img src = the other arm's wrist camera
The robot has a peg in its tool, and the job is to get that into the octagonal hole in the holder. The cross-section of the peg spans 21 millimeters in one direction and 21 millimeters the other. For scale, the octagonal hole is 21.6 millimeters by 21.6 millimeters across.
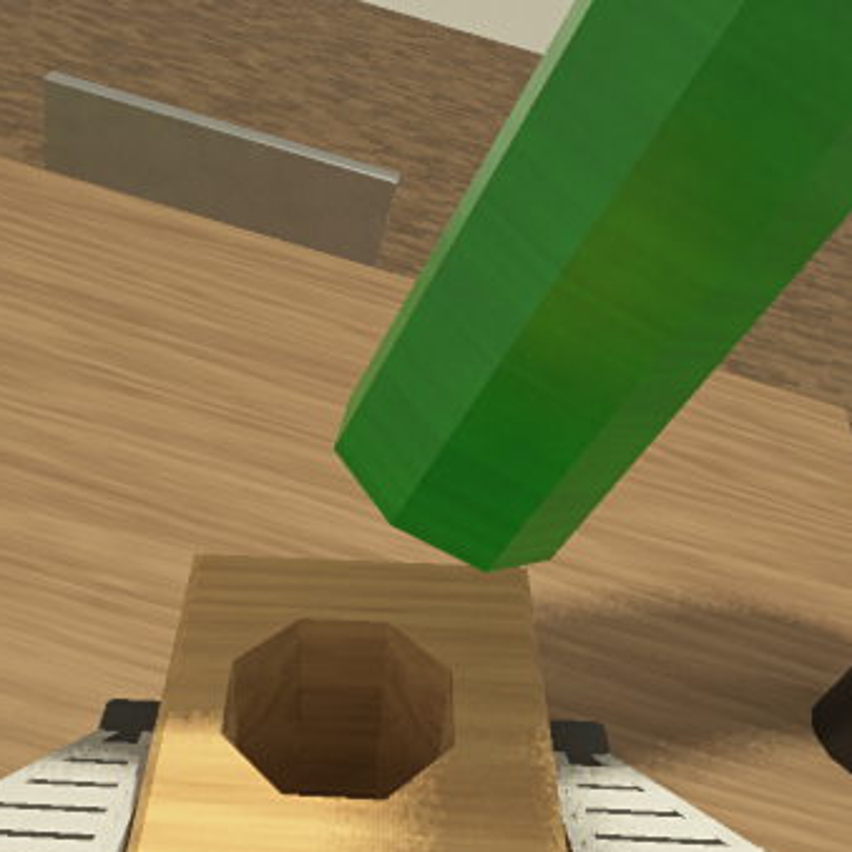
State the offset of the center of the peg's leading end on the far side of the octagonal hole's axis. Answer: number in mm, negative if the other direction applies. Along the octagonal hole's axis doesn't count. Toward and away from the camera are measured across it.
10.4
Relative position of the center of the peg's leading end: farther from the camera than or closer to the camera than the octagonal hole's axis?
Farther
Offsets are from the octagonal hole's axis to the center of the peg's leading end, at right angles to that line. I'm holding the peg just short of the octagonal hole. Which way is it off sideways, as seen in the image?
Right.
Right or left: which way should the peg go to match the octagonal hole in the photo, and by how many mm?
Left, 8.2 mm
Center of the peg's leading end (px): (447, 477)
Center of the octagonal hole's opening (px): (339, 701)
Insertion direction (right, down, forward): [0.00, 0.70, 0.71]
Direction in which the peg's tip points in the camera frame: [-0.42, 0.63, 0.65]
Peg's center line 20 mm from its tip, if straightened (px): (474, 256)
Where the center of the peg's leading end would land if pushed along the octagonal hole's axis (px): (429, 629)
